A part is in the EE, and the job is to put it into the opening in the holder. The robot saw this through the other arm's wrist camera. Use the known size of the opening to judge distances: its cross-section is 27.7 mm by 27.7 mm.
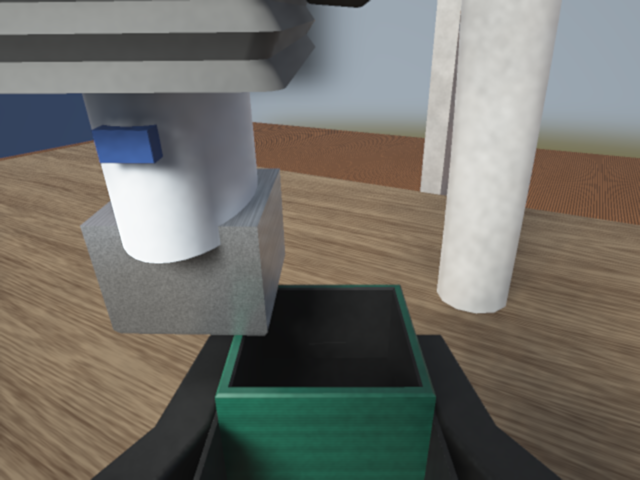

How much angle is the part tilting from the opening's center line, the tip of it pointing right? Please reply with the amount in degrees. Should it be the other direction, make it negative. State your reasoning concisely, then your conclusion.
Tip at (211, 292)
30 mm back along its center line: (186, 141)
If it were straight, that would be at (190, 138)
The difference has a component of 3.4 px left
At about 6.25 px/mm, that's 3.4 / 6.25 = 0.5 mm
Its rear end leans asin(0.5 / 30) = 1° that way, so its tip points right
Final answer: 1

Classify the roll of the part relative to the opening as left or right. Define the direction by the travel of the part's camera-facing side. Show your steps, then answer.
Across its tip, its midline runs from (149, 292) to (274, 293)
Matched to the opening, that would run from (148, 293) to (274, 292)
So it's rolled about 2° left
Final answer: Left

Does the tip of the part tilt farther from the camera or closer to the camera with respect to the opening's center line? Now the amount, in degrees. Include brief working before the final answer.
If it were straight, the part would be seen about 60° from end-on
It's seen about 57° from end-on
Its rear end leans 60 - 57 = 3° closer to the camera, so its tip points farther from the camera
Final answer: 3° farther

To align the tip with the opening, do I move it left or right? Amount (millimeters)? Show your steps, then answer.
Tip at (211, 292), opening at (325, 328)
Gap along the axis ≈ 1.0 mm
Pushed straight in, it lands at (212, 296)
Its miss has a component of 110.0 px left
Scale that way ≈ 5.4 px/mm
Offset = 110.0 / 5.4 = 20.4 mm
Final answer: 20.4 mm right

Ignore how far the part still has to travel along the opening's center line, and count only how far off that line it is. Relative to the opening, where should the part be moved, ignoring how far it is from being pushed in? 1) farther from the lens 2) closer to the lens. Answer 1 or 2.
2

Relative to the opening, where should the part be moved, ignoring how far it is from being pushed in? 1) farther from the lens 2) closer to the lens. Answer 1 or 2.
2

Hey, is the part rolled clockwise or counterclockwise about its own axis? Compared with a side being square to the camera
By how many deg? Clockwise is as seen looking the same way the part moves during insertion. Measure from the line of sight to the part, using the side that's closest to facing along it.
20° clockwise

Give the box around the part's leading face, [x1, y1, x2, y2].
[120, 260, 282, 335]

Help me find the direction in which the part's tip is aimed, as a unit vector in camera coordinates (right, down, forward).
[0.01, 0.87, 0.49]

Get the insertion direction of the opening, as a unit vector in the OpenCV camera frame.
[0.00, 0.90, 0.43]

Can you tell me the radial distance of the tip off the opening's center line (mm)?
24.8
